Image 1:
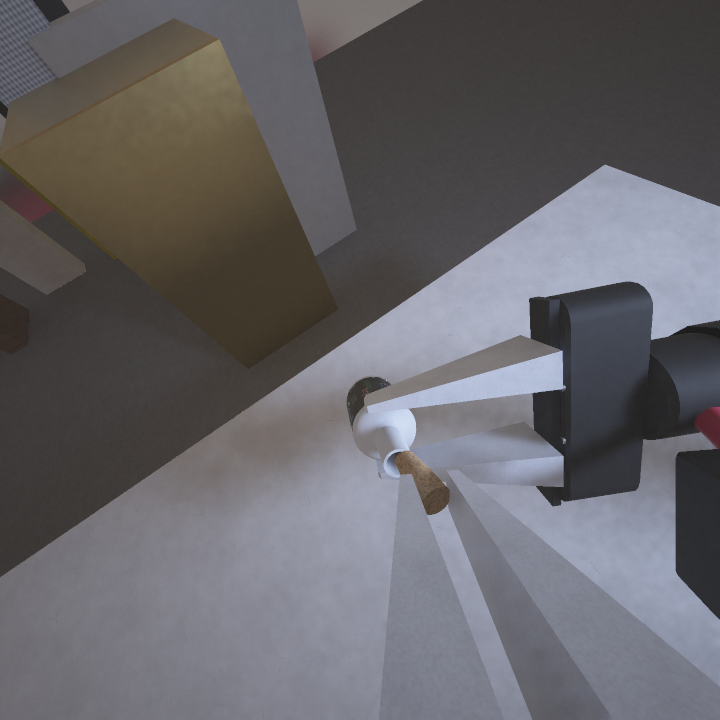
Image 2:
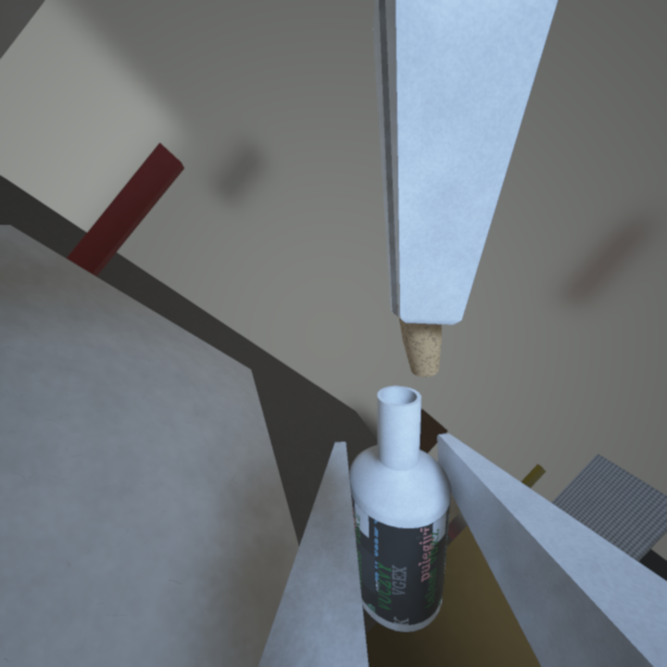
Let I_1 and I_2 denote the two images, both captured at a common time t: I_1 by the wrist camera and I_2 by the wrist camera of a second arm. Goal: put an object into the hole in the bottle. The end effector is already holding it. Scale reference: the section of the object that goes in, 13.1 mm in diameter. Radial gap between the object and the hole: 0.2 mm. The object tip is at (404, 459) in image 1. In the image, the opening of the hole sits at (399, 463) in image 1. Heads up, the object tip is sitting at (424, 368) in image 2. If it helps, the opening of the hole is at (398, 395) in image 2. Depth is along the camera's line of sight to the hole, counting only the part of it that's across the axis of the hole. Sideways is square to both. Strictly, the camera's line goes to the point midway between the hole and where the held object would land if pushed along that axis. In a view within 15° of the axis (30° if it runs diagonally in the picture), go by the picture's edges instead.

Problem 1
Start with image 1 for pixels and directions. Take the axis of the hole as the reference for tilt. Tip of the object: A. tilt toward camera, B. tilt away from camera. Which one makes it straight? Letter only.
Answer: B

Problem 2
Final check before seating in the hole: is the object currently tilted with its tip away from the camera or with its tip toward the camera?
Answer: It is tilted with its tip 13° toward the camera.

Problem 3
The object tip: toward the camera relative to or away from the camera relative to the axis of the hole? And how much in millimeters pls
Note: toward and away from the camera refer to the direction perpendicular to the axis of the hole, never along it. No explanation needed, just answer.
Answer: 8.6 mm toward

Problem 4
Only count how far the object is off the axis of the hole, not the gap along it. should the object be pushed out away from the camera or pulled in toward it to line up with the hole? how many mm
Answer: pushed out away from the camera, 8.6 mm

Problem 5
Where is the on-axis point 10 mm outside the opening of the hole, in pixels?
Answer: (404, 474)

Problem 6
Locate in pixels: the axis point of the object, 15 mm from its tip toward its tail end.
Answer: (420, 480)

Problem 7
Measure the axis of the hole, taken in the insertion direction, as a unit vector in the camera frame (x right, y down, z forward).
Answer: [-0.10, -0.23, 0.97]

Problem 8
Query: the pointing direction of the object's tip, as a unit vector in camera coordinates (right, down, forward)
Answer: [-0.33, -0.34, 0.88]

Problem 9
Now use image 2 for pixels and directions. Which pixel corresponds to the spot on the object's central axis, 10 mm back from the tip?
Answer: (422, 346)

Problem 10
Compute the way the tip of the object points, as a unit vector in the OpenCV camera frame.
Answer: [0.23, 0.86, 0.46]

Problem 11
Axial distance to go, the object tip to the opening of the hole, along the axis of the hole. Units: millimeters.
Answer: 11.2 mm

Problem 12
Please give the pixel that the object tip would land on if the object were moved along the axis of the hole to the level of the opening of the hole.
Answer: (423, 395)

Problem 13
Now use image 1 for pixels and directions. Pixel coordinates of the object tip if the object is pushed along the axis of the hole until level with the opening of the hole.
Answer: (398, 447)
